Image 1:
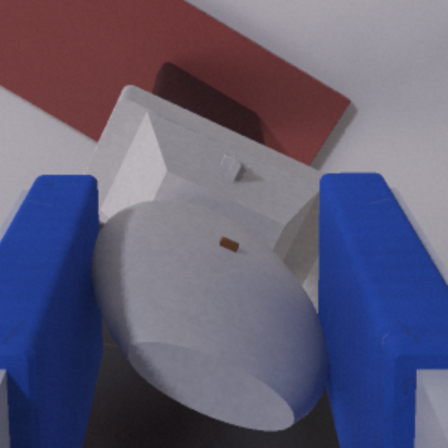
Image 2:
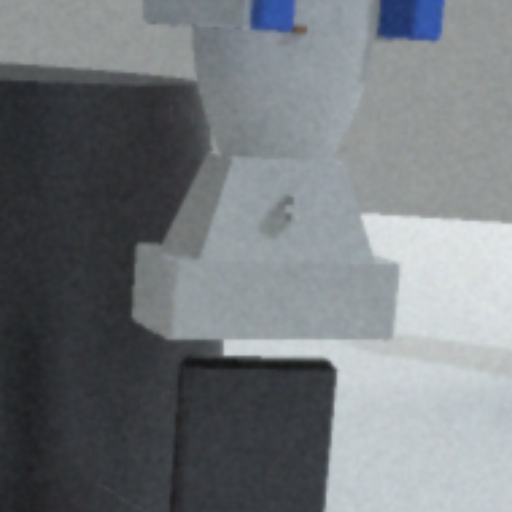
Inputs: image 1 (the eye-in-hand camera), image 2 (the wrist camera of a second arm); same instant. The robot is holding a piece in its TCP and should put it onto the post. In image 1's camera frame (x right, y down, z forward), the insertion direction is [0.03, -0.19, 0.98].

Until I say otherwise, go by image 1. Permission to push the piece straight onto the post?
No. Twist the piece 6° clockwise, as seen from its back end. Then slide it straight on.
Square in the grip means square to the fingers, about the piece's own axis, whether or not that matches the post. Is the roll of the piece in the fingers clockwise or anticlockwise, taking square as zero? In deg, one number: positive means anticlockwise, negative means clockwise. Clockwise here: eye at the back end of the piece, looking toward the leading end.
-26
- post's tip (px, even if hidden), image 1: (208, 171)
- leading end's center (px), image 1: (209, 178)
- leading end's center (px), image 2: (262, 329)
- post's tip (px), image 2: (259, 357)
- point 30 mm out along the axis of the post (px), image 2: (277, 124)
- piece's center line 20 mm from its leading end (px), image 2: (274, 174)
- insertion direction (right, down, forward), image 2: [-0.06, 0.97, 0.24]
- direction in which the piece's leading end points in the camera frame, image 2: [-0.06, 0.97, 0.24]
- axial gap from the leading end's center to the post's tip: 4 mm
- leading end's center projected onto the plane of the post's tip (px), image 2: (259, 358)
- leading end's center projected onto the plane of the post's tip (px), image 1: (208, 171)
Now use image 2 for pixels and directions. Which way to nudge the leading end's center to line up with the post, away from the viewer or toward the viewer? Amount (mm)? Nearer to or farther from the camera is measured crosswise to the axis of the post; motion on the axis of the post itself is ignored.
0 mm
